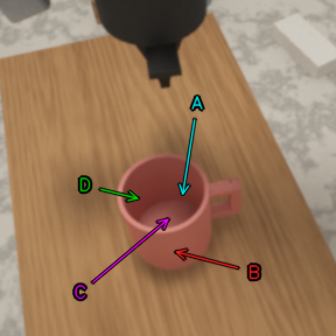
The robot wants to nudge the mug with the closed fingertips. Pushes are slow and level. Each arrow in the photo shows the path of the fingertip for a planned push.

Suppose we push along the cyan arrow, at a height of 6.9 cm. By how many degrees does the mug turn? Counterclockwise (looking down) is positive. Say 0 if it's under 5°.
-17
